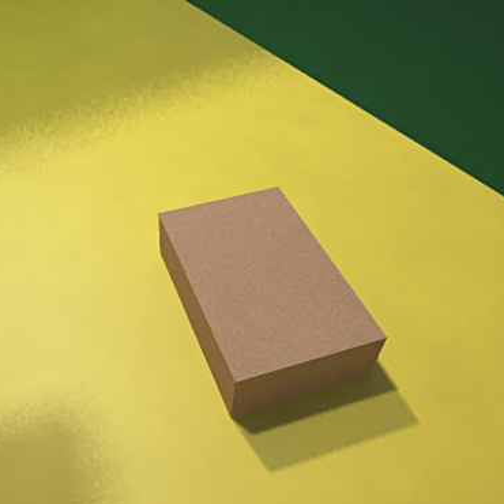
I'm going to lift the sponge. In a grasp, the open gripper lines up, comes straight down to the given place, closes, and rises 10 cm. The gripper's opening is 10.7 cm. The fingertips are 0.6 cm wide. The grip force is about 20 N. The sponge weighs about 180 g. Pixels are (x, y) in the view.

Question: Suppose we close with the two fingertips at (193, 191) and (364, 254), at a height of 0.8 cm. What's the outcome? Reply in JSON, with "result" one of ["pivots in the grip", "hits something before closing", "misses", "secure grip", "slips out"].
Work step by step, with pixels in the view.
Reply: Way in: clear.
The fingers overlap it by 2.2 cm from their tips.
They meet a corner or a slope.
That's too steep for friction to hold.
Answer: {"result": "slips out"}
